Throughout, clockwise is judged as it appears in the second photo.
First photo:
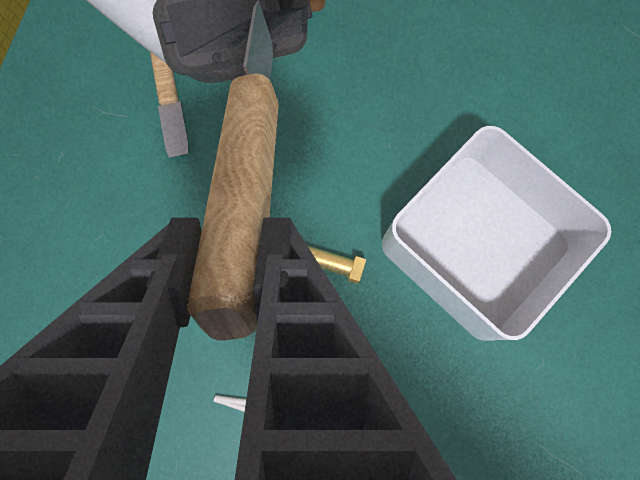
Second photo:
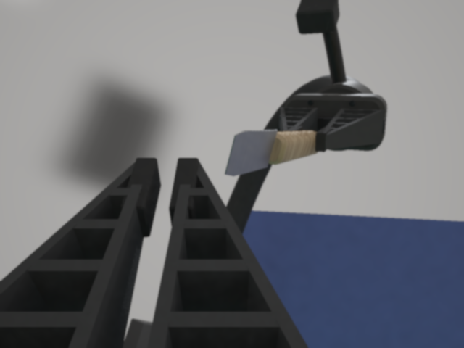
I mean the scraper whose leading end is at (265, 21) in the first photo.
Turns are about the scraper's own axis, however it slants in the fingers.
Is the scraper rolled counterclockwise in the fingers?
No
